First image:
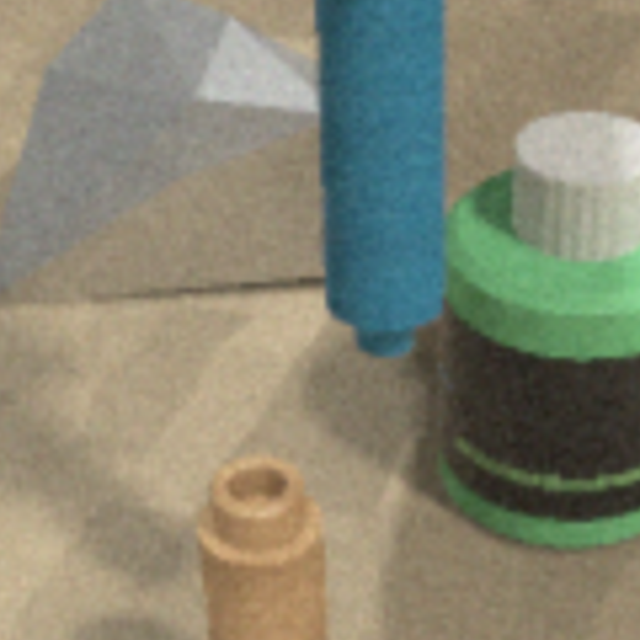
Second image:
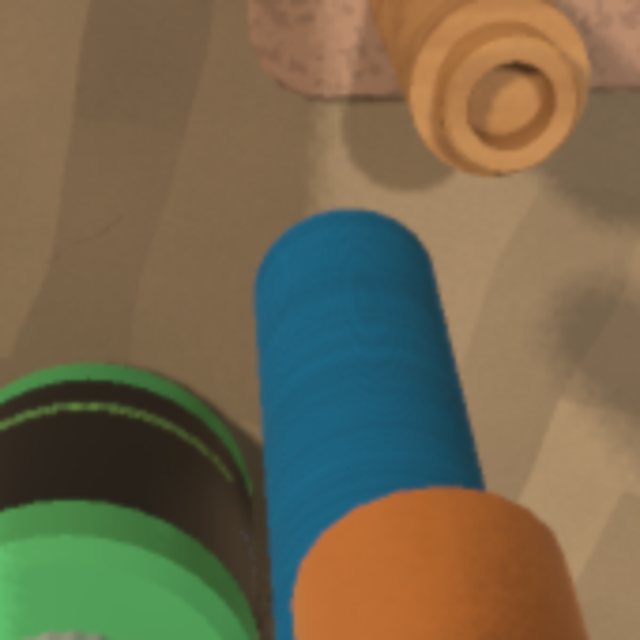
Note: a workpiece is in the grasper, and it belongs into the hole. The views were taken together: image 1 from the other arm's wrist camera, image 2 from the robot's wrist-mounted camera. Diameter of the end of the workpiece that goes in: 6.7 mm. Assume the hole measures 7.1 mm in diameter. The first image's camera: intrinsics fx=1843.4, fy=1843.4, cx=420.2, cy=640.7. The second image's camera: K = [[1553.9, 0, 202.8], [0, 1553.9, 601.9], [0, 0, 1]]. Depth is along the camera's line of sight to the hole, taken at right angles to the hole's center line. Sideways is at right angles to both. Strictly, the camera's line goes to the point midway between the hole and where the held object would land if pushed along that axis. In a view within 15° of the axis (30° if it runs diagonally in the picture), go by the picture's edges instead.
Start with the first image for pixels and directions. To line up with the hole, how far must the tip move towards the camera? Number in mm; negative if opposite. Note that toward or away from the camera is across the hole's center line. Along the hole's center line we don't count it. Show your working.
The first image: tip at (385, 344), hole at (256, 483)
The second image: tip at (339, 257), hole at (511, 108)
Let g be the gap along the axis, d the offset away from the first image's camera, and s the offset to the right in the first image
s ≈ 15.6 mm
In the first image it looks 14.7 mm out along the axis: 0.77 g + 0.64 d - 0.03 s = 14.7
In the second image it looks 2.0 mm out along the axis: 0.32 g + 0.83 d - 0.46 s = 2.0
Solving: g = 15.5 mm, d = 5.1 mm
Answer: 5.1
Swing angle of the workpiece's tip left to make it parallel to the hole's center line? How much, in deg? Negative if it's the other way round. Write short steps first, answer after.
Tip at (385, 344)
30 mm back along its center line: (381, 85)
If it were straight, that would be at (380, 103)
The difference has a component of 2.9 px right
At about 9.63 px/mm, that's 2.9 / 9.63 = 0.3 mm
Its back end leans asin(0.3 / 30) = 1° that way, so its tip points left
Answer: -1
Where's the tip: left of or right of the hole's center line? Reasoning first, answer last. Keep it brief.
Tip at (385, 344), hole at (256, 483)
Gap along the axis ≈ 15.3 mm
Pushed straight in, it lands at (386, 449)
Its miss has a component of 131.8 px right
Scale that way ≈ 8.43 px/mm
Offset = 131.8 / 8.43 = 15.6 mm
Answer: Right
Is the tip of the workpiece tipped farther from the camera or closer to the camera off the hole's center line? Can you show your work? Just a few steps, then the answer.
If it were straight, the workpiece would be seen about 55° from end-on
It's seen about 63° from end-on
Its back end leans 63 - 55 = 8° farther from the camera, so its tip points closer to the camera
Answer: Closer
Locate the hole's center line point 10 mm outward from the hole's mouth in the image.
(251, 415)
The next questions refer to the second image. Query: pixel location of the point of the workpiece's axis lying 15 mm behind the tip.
(355, 366)
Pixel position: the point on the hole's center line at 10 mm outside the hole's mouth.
(533, 143)
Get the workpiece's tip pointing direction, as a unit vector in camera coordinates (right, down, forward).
[-0.01, -0.66, 0.75]
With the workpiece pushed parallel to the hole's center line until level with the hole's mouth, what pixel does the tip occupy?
(326, 193)
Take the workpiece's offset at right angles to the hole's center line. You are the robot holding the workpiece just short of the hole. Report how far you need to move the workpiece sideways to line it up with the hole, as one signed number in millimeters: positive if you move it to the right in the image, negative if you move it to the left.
+16.5 mm
